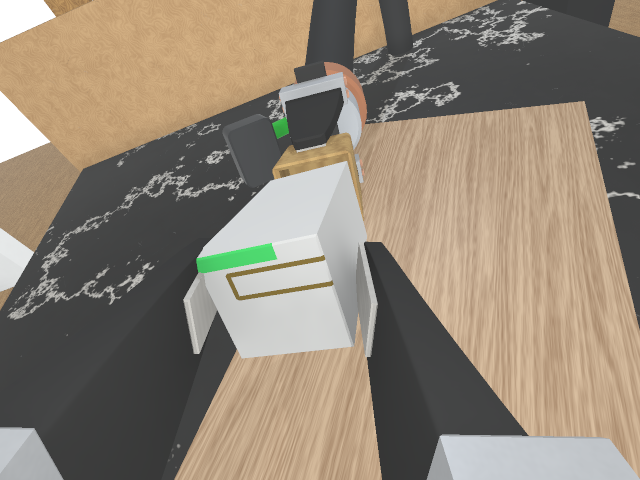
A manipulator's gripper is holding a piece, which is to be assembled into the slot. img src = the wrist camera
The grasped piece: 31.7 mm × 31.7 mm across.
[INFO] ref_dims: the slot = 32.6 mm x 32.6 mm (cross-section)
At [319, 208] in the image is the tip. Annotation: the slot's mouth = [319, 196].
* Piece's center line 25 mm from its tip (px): [306, 234]
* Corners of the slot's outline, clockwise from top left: [278, 171], [344, 157], [358, 220], [296, 231]
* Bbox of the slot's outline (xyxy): [278, 157, 358, 231]
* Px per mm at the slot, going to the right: 2.0
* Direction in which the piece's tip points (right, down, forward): [0.17, -0.44, 0.88]
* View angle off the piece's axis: 23.6 degrees
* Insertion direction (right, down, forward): [0.08, -0.46, 0.89]
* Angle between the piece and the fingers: 9.8 degrees
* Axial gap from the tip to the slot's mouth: 31.1 mm
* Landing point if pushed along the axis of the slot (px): [324, 183]

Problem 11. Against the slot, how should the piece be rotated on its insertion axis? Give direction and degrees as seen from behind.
Clockwise 3.5°

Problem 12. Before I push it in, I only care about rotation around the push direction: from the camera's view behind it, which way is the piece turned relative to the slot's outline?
Counterclockwise

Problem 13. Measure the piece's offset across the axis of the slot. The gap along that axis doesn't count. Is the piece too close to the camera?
Yes.

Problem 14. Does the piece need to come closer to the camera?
No.

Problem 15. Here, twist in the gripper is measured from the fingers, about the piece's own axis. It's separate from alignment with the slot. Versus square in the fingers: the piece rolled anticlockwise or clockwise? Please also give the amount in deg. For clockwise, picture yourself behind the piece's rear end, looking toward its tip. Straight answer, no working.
18.5 degrees anticlockwise
